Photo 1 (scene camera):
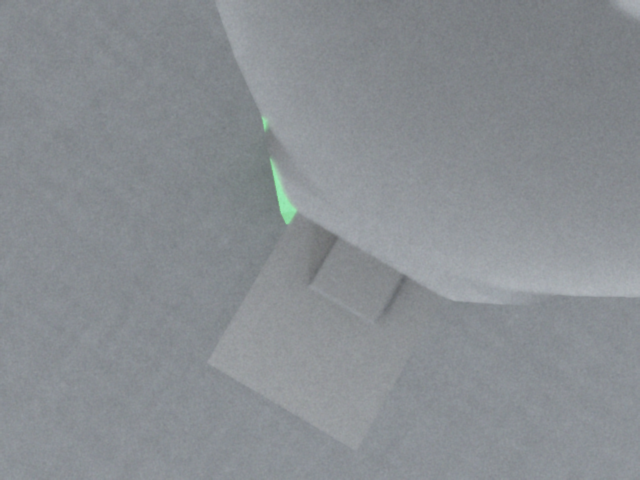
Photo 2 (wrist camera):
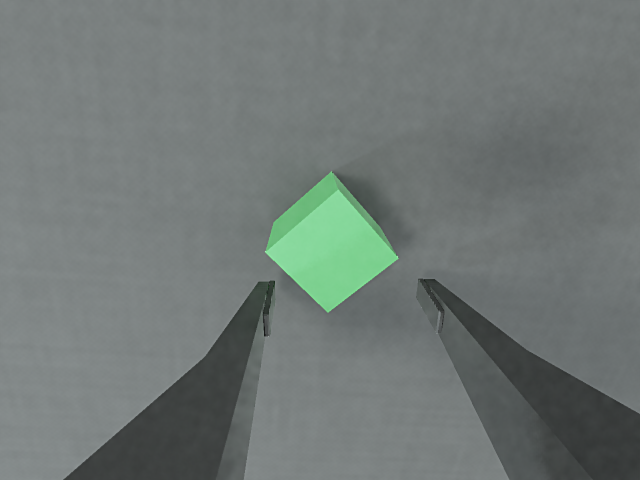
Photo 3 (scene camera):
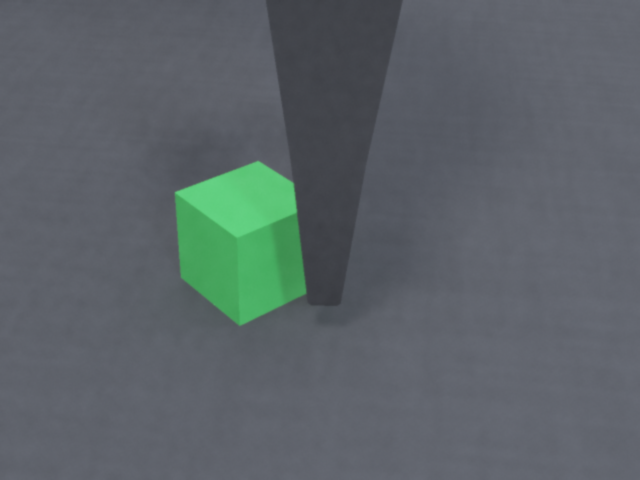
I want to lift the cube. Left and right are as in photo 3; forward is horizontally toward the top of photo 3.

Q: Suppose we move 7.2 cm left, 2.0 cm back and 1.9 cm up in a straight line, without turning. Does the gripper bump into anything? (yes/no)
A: no
